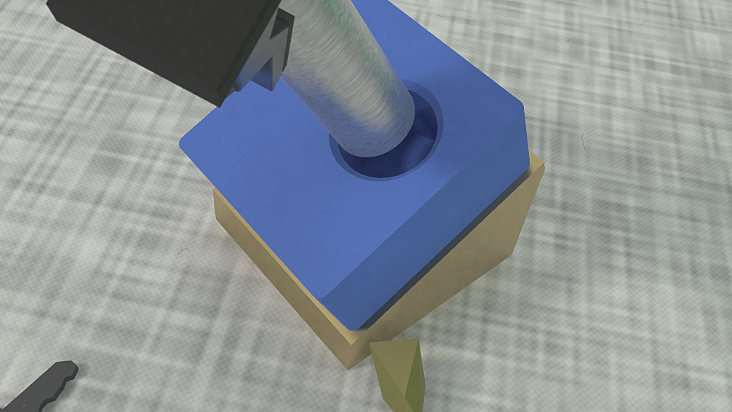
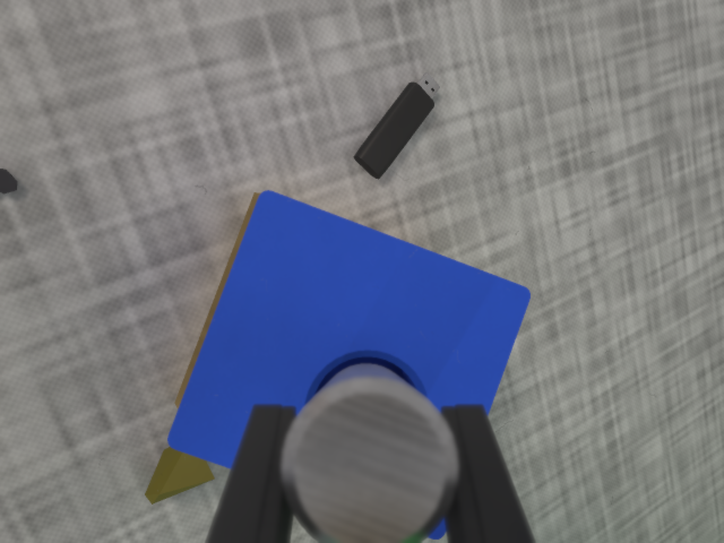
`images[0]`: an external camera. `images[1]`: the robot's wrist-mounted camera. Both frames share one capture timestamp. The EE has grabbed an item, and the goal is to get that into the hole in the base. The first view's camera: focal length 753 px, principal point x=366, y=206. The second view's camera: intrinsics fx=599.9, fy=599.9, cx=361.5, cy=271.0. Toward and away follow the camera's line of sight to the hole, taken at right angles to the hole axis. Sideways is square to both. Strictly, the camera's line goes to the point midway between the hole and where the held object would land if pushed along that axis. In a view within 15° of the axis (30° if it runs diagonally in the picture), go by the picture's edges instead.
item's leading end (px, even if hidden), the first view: x=376, y=121
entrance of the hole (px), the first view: x=385, y=128
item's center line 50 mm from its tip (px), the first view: x=295, y=13
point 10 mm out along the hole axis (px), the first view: x=377, y=110
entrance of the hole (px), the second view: x=367, y=413
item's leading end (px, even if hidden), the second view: x=366, y=410
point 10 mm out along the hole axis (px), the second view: x=370, y=422
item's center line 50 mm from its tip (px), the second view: x=368, y=440
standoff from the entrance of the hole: 3.7 mm
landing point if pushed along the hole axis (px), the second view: x=365, y=407
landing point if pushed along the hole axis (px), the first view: x=379, y=128

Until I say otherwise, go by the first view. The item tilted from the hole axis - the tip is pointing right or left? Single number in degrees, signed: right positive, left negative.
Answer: 7

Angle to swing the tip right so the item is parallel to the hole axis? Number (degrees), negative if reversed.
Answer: -7

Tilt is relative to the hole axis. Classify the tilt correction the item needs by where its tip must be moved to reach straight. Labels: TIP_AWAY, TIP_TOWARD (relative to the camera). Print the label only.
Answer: TIP_AWAY

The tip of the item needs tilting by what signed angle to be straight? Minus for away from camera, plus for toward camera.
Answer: -3°

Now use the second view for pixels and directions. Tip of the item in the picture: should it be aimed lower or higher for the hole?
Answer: higher

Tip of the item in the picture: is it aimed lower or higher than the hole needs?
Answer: lower
